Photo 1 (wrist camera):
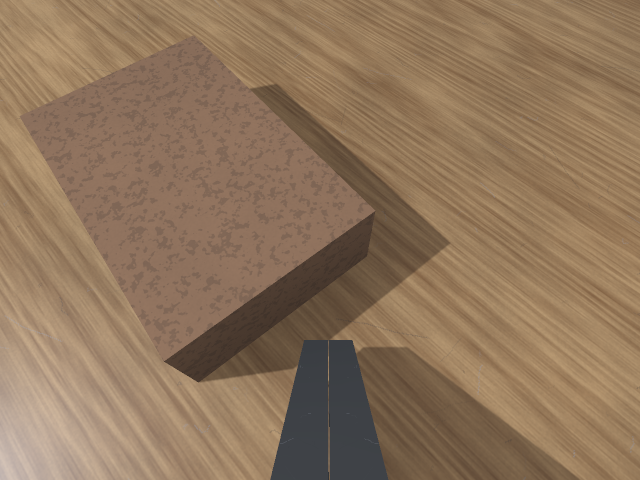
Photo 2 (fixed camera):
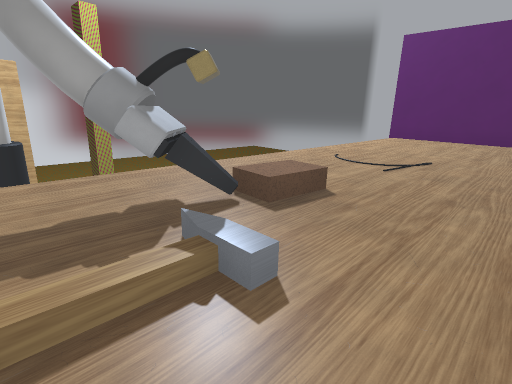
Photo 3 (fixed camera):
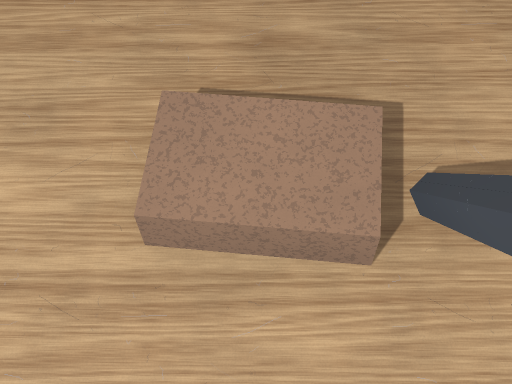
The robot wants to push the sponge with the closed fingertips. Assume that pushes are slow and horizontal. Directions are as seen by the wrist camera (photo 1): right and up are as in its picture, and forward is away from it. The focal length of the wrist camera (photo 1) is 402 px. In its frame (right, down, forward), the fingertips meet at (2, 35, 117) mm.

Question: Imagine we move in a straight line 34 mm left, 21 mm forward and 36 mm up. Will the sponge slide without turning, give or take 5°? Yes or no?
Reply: Yes

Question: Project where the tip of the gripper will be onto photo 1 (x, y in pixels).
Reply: (229, 234)

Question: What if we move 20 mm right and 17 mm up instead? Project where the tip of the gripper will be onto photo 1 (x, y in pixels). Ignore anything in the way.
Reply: (398, 299)

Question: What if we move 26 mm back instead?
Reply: (330, 392)
